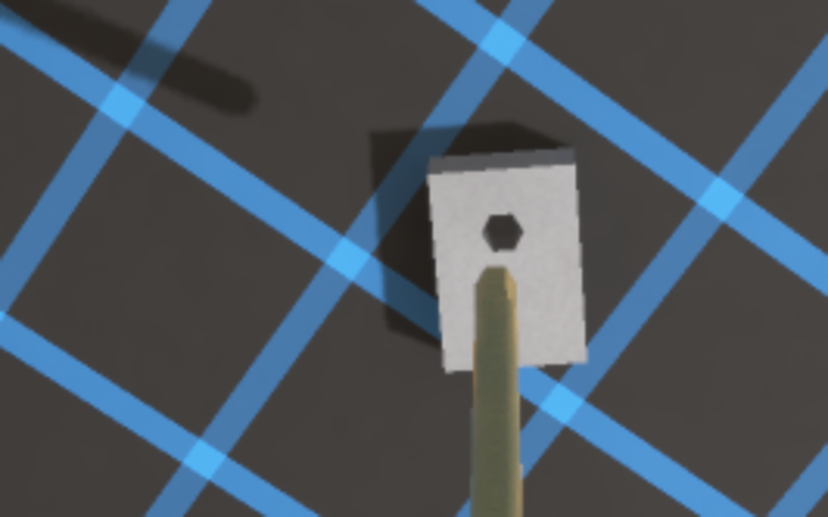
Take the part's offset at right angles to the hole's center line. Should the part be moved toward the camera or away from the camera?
away from the camera
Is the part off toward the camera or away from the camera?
toward the camera
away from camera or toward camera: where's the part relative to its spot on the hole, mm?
toward camera, 1 mm
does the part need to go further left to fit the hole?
no
